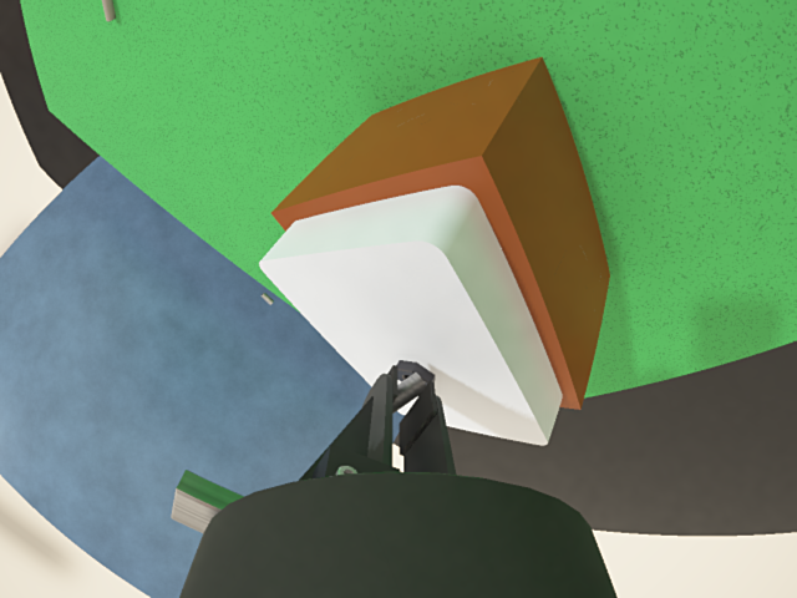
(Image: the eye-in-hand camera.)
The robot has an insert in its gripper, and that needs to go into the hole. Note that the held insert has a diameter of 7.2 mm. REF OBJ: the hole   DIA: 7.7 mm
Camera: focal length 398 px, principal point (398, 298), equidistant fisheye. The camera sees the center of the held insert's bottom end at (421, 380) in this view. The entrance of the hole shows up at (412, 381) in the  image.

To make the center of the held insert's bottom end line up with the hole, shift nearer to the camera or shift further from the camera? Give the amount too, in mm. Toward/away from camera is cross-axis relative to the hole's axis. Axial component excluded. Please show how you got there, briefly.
Tip at (421, 380), hole at (412, 381)
Gap along the axis ≈ 4.1 mm
Pushed straight in, it lands at (426, 371)
Its miss has a component of 15.5 px nearer to the camera
Scale that way ≈ 1.01 px/mm
Offset = 15.5 / 1.01 = 15.3 mm
So: 15.3 mm further
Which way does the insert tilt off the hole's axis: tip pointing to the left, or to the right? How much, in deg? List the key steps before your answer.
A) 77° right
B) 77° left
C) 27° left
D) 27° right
Tip at (421, 380)
10 mm back along its center line: (397, 397)
If it were straight, that would be at (408, 405)
The difference has a component of 13.6 px to the left
At about 2.99 px/mm, that's 13.6 / 2.99 = 4.5 mm
Its back end leans asin(4.5 / 10) = 27° that way, so its tip points to the right
So: D
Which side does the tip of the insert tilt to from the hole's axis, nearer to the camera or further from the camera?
nearer
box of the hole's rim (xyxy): [403, 375, 421, 386]
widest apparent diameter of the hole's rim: 20 px
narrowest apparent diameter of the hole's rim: 7 px
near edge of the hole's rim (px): (413, 378)
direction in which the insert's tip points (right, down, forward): [0.82, -0.54, 0.20]
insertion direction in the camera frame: [0.45, -0.74, 0.50]
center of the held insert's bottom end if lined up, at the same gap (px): (407, 390)
